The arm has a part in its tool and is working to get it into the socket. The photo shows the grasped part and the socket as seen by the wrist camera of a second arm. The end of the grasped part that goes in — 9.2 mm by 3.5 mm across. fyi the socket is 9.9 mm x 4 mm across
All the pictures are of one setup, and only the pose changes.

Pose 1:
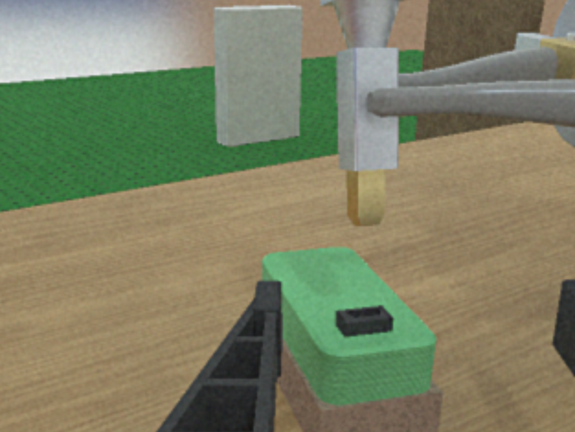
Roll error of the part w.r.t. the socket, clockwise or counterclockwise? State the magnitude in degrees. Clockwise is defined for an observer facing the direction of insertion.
1° counterclockwise
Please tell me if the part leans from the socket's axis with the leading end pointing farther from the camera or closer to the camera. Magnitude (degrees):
12° closer
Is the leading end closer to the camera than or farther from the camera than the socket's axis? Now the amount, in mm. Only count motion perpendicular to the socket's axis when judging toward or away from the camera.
5.1 mm closer
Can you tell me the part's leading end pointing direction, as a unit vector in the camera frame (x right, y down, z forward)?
[0.04, 0.96, 0.26]

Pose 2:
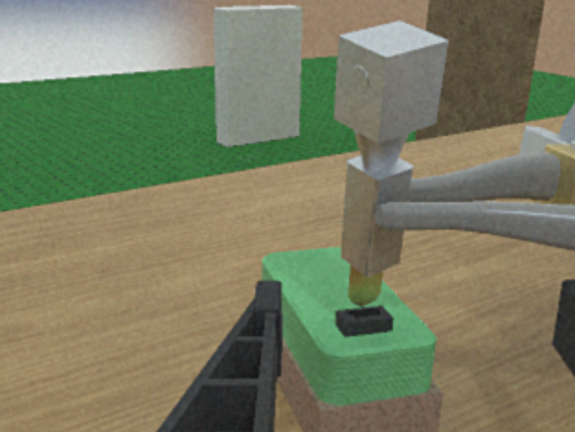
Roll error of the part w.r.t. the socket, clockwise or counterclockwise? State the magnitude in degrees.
20° counterclockwise
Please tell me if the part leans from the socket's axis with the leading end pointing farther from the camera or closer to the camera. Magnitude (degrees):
12° farther
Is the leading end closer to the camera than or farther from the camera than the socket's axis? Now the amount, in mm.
0.0 mm
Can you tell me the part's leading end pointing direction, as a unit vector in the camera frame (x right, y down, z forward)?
[-0.02, 0.76, 0.64]

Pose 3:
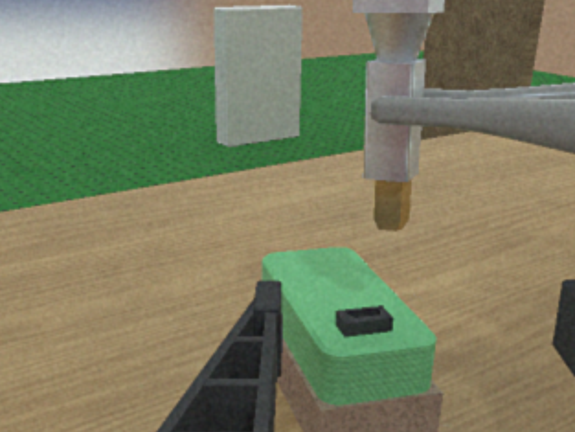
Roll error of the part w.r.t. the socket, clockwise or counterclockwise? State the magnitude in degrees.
40° clockwise
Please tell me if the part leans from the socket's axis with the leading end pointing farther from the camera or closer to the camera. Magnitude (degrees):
3° closer
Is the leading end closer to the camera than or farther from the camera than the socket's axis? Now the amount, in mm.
1.7 mm farther
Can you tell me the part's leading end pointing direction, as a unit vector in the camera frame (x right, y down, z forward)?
[0.01, 0.91, 0.41]

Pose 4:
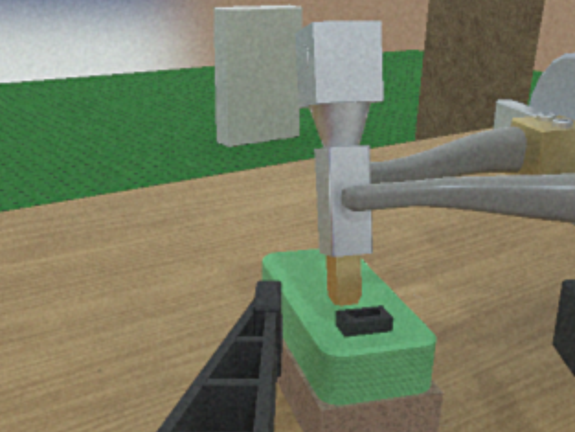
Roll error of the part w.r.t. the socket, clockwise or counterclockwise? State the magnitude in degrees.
0°
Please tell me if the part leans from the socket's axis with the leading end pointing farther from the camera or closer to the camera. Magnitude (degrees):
15° closer
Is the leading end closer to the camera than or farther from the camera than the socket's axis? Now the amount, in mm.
1.6 mm closer
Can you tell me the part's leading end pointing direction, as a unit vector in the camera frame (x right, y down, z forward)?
[0.05, 0.97, 0.22]

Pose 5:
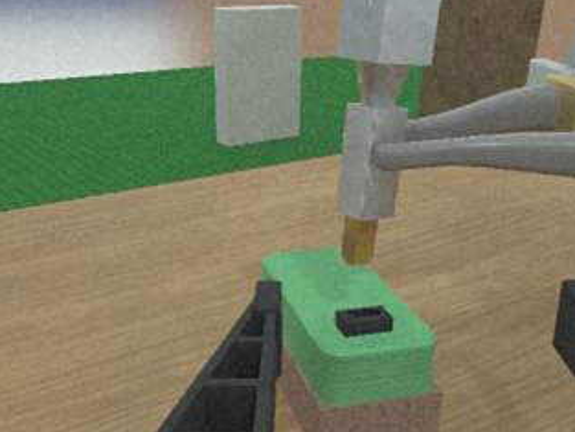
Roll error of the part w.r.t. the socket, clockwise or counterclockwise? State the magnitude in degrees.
19° counterclockwise
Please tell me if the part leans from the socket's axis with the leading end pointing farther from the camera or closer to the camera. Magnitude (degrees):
5° closer
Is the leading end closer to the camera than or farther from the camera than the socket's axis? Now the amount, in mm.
3.7 mm farther
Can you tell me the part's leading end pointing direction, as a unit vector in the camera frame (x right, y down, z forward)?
[-0.08, 0.92, 0.39]

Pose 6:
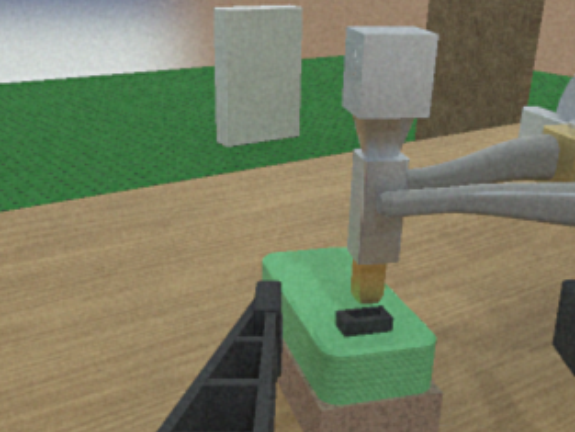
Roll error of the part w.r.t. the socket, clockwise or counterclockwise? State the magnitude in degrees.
5° clockwise
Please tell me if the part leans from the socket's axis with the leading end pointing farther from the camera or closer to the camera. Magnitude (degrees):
0°
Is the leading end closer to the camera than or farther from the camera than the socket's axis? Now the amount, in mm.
3.9 mm farther
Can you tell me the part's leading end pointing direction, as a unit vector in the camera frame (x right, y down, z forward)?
[-0.02, 0.88, 0.47]

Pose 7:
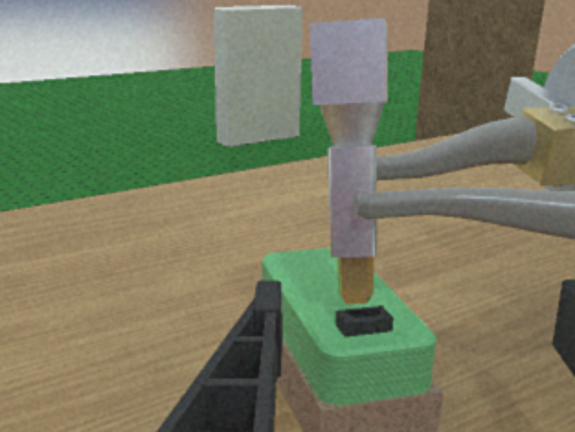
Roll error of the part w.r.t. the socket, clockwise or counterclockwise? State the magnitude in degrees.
26° clockwise
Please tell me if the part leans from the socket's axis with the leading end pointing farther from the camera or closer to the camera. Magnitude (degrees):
11° closer
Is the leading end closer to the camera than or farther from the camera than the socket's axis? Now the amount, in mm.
1.1 mm closer
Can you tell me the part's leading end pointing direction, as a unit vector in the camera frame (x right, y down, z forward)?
[0.04, 0.96, 0.28]
